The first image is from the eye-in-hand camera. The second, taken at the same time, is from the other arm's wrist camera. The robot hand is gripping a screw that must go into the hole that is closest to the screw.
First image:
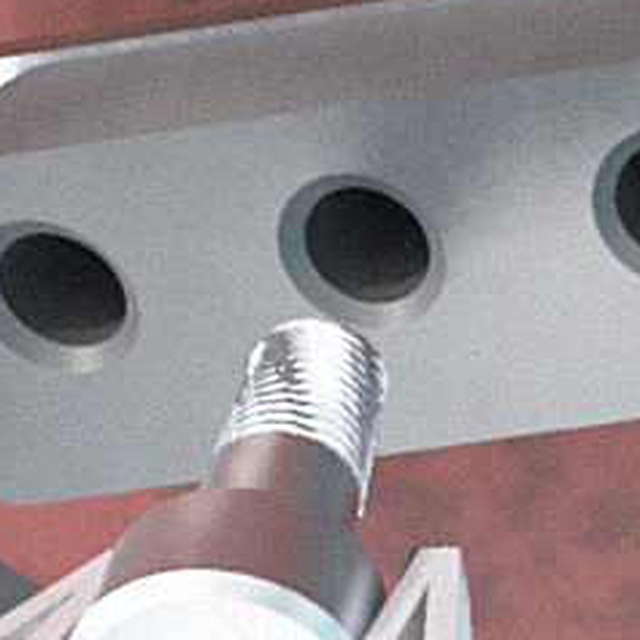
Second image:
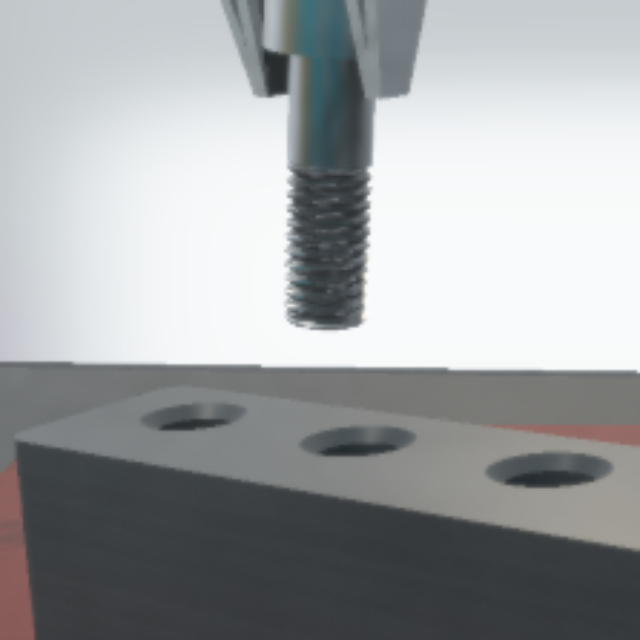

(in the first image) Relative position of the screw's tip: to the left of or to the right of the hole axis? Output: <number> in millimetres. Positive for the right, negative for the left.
0.2
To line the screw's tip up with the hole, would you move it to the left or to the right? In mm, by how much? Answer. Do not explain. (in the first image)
left, 0.2 mm
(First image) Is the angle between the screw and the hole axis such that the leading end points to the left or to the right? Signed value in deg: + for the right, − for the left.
-8.2
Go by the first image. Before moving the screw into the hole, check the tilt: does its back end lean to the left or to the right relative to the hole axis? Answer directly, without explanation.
right
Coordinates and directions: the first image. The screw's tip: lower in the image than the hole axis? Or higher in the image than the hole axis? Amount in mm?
lower, 4.6 mm
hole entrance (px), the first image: [362, 253]
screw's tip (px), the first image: [322, 374]
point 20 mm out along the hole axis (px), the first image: [304, 336]
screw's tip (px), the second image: [325, 319]
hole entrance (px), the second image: [357, 440]
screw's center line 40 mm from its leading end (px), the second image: [334, 28]
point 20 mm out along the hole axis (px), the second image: [348, 301]
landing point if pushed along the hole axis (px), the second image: [334, 448]
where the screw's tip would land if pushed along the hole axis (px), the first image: [373, 296]
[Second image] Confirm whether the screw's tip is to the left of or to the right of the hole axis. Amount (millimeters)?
left, 3.3 mm
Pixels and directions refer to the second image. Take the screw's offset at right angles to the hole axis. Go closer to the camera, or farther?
Farther.
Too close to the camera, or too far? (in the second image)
Too close.
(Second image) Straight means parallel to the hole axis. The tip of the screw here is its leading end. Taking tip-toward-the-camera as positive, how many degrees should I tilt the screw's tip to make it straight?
6.0 degrees
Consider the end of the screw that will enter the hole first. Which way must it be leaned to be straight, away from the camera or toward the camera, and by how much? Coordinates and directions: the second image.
Toward the camera, 6.0°
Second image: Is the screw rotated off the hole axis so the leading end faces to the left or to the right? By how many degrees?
left, 5.5°
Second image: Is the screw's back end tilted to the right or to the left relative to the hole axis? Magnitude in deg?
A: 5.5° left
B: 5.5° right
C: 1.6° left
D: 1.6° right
B
